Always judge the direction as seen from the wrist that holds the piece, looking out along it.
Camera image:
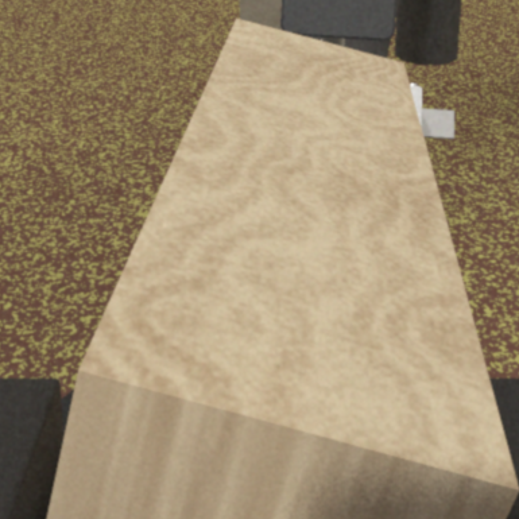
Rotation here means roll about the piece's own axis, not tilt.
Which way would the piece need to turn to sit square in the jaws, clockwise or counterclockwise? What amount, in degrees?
Counterclockwise, 14 degrees

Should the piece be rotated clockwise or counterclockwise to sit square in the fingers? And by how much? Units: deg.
Counterclockwise, 14 degrees
